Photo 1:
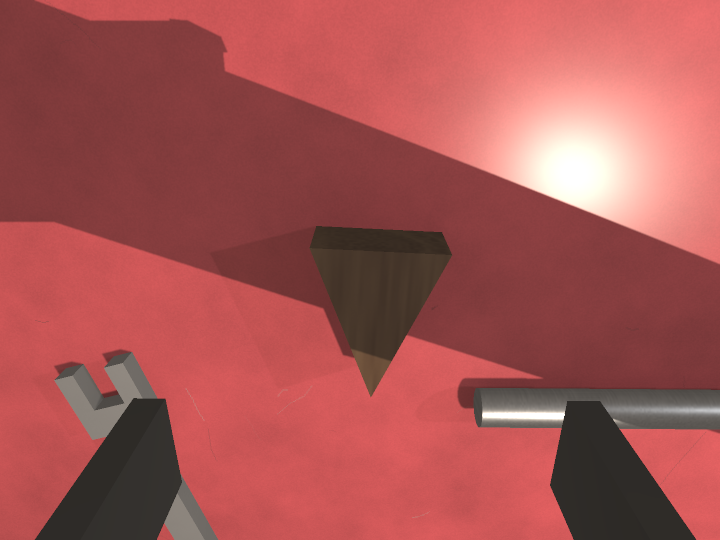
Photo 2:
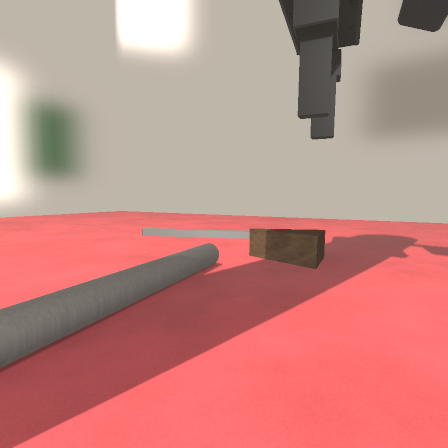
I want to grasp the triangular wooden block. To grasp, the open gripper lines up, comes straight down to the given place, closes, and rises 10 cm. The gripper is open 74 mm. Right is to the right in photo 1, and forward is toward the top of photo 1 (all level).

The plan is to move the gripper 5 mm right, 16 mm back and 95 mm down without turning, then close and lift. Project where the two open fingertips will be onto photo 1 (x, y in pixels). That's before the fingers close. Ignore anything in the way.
(282, 297) and (472, 297)

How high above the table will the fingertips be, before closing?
15 mm

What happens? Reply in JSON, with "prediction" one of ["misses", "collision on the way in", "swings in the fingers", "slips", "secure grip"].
{"prediction": "secure grip"}

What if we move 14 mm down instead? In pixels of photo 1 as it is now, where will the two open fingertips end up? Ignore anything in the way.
(199, 391) and (532, 393)

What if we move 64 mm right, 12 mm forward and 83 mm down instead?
(444, 239) and (661, 240)
